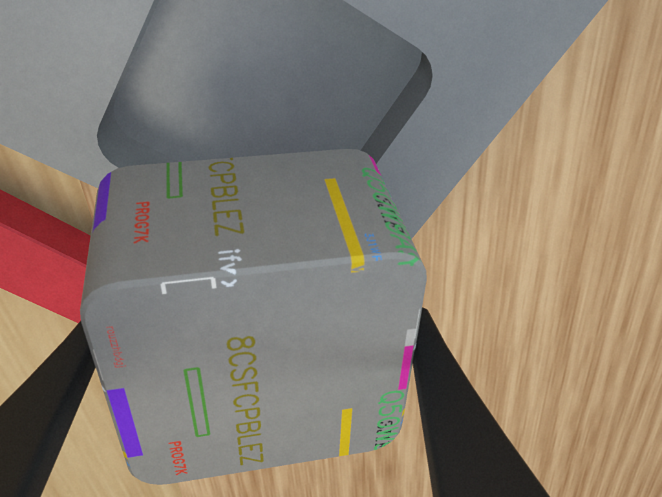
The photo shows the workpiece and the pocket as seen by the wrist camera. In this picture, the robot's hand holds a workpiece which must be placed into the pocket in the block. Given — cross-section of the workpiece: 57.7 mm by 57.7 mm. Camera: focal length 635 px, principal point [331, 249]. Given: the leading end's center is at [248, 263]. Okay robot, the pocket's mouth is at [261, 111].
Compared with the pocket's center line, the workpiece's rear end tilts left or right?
right
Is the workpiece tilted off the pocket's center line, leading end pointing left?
yes
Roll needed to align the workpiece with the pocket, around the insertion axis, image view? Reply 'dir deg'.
cw 30.5
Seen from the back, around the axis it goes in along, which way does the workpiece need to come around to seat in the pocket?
Clockwise
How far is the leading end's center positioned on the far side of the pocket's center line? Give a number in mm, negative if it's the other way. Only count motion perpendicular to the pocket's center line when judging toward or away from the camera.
30
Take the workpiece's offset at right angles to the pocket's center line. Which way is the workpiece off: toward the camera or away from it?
Away from the camera, 30 mm.
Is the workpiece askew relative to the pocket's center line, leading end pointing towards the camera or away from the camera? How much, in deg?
towards, 2.7°
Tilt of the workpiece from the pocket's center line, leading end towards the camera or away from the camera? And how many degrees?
towards, 2.7°
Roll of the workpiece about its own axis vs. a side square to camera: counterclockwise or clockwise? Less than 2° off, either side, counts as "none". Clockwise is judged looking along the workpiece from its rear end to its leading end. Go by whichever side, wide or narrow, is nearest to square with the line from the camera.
clockwise
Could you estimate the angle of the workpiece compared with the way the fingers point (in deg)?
13.0°
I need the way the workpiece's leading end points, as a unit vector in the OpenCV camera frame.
[-0.20, -0.63, 0.75]
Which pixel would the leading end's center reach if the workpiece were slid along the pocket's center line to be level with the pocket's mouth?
[252, 225]
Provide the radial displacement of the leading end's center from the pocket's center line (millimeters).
31 mm
